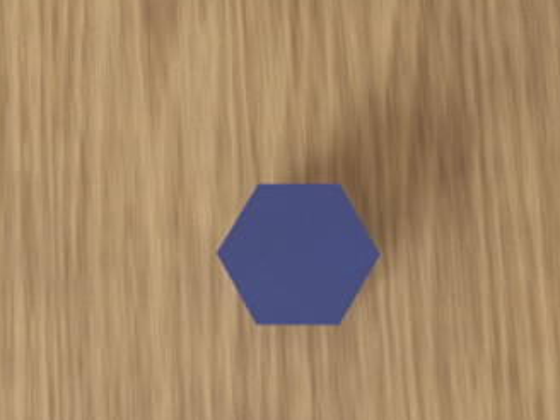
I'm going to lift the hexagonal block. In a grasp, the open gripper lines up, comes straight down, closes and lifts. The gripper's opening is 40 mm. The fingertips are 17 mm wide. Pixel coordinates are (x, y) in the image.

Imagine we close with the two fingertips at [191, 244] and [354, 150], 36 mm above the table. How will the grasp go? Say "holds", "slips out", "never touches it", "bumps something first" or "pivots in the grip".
never touches it
